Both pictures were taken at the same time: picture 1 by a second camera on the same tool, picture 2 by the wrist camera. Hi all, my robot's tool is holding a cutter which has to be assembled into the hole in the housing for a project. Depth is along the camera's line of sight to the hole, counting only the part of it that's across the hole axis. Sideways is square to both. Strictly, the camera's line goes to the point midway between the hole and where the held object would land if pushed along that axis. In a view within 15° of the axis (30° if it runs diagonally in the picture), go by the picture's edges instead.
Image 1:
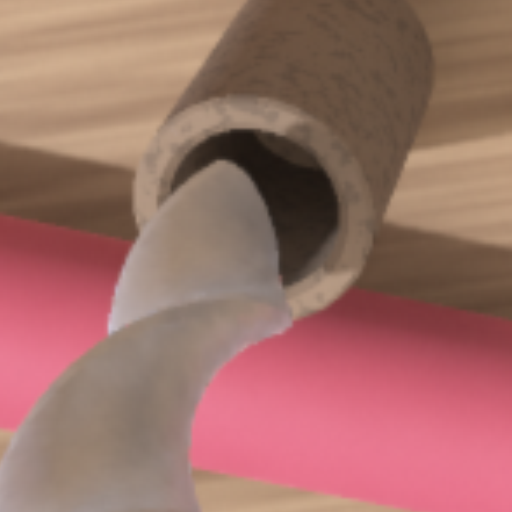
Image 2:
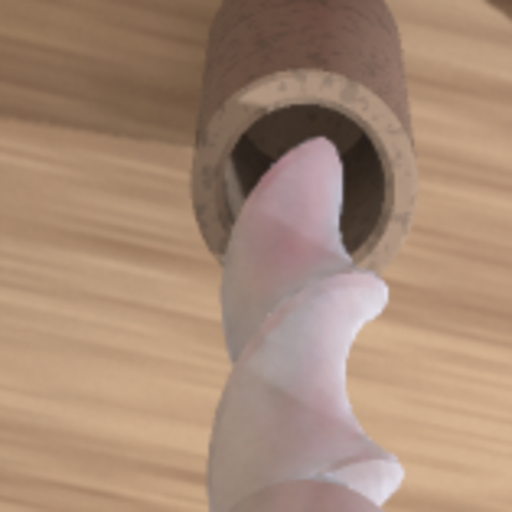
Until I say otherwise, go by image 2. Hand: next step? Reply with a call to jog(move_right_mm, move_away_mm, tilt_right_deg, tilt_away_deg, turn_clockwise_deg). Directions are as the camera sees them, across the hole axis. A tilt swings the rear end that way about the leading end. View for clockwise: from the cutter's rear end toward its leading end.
jog(0.0, -0.1, 0, 0, 0)
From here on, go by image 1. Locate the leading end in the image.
(238, 237)
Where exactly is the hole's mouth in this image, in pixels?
(253, 214)
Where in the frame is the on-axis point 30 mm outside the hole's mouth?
(156, 395)
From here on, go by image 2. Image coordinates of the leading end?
(304, 215)
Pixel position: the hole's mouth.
(304, 191)
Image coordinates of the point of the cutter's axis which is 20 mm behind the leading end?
(304, 315)
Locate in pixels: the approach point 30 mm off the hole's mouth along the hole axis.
(305, 342)
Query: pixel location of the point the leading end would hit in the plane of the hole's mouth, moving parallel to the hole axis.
(304, 193)
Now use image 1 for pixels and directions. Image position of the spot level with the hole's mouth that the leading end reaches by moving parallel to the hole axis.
(252, 212)
